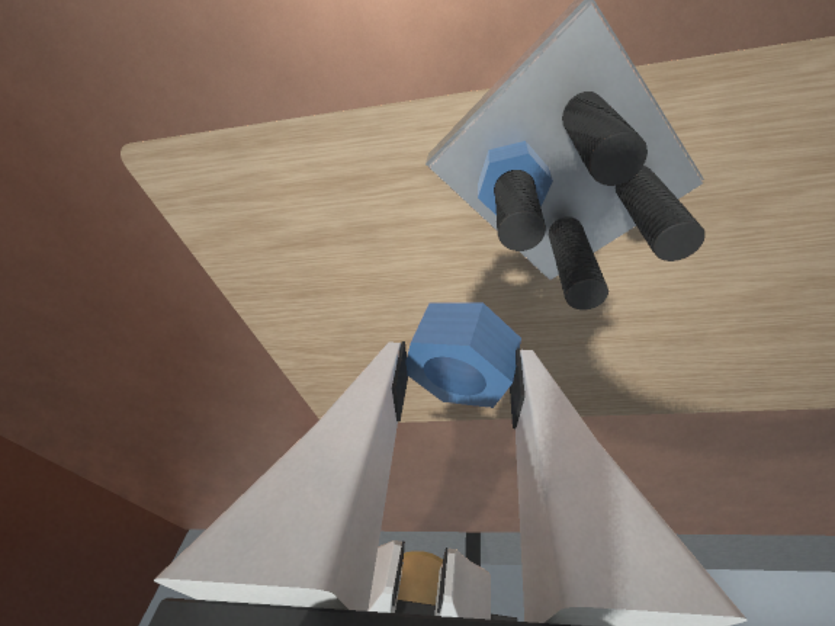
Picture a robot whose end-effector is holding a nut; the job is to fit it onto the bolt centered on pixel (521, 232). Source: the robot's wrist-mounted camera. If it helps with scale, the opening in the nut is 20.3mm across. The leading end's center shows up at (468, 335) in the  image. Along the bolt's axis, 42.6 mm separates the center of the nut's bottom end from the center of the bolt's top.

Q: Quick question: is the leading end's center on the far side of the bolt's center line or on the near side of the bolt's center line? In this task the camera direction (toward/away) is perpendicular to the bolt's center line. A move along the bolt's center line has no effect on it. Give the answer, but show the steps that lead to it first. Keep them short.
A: Leading end at (468, 335), bolt at (521, 232)
Gap along the axis ≈ 42.6 mm
Pushed straight on, it lands at (470, 260)
Its miss has a component of 24.5 px to the far side
Scale that way ≈ 1.96 px/mm
Offset = 24.5 / 1.96 = 12.5 mm
Final answer: Far side

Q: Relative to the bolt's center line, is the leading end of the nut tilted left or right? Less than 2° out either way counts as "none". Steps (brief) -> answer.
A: Leading end at (468, 335)
10 mm back along its center line: (460, 358)
If it were straight, that would be at (467, 358)
The difference has a component of 7.2 px left
At about 3.07 px/mm, that's 7.2 / 3.07 = 2.3 mm
Its back end leans asin(2.3 / 10) = 13° that way, so its leading end points right
Final answer: Right

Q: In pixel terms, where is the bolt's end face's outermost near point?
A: (521, 213)

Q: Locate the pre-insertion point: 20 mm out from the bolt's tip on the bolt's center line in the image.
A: (526, 262)

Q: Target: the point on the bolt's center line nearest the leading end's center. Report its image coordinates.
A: (533, 306)
